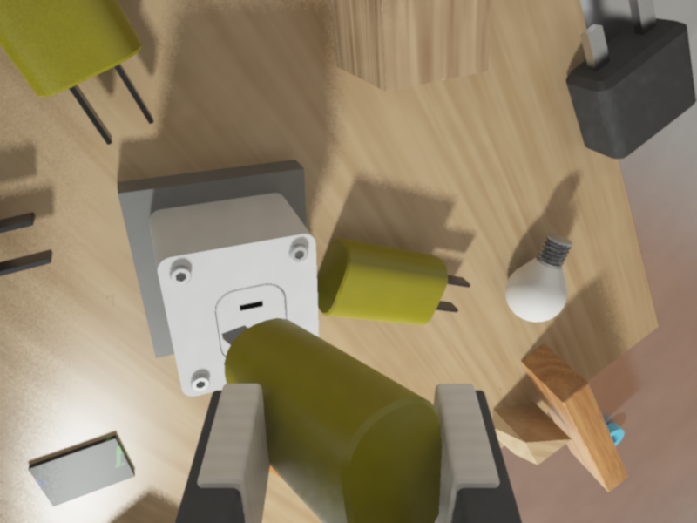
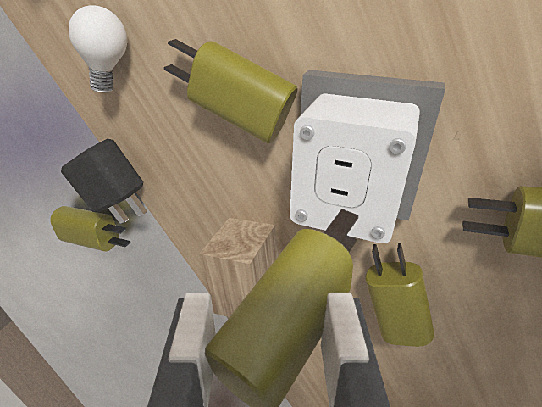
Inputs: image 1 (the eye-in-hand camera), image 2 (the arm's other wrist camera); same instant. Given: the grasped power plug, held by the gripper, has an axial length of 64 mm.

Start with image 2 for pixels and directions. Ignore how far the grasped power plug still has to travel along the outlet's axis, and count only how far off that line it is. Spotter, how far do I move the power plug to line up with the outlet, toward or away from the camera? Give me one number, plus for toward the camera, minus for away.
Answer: +5 mm

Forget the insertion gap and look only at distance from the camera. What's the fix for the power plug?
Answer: Move it toward the camera.

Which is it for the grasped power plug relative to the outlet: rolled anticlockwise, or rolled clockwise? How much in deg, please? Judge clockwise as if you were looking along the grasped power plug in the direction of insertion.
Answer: anticlockwise, 1°

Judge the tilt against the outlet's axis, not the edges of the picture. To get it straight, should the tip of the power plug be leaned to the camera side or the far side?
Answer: Lean it 16° to the far side.

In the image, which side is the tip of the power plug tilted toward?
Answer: Right
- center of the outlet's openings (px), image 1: [253, 323]
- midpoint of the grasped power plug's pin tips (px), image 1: [237, 353]
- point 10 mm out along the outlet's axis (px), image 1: [261, 343]
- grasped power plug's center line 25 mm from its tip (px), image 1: [284, 391]
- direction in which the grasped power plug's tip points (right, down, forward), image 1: [-0.57, -0.19, 0.79]
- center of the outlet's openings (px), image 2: [341, 178]
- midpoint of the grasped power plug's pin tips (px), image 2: [349, 224]
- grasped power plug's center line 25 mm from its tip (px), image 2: [313, 276]
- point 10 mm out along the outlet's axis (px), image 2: [335, 190]
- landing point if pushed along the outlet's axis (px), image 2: [359, 196]
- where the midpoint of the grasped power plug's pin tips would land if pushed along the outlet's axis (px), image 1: [223, 311]
